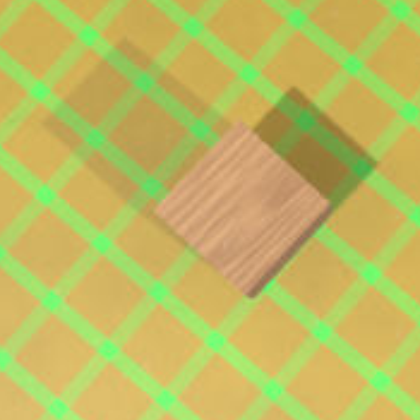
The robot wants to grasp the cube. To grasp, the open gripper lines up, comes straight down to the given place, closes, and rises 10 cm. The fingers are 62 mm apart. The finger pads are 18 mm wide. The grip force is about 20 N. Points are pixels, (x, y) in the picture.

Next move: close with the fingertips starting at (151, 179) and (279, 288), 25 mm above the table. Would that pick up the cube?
Yes.
